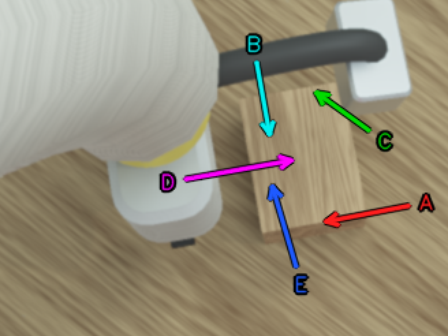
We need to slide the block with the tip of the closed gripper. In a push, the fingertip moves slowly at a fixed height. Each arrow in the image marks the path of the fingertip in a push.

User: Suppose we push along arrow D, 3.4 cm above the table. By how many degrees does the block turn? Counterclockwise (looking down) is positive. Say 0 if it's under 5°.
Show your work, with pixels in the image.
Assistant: The push goes from (186, 179) to (291, 160).
In the image, it goes mostly right.
The center of mass is at (302, 164). Projected to the push's height, it's at (302, 158).
The push's line passes through the center of mass.
Pushing right, through the center of mass, slides it with almost no turn.
Answer: 0
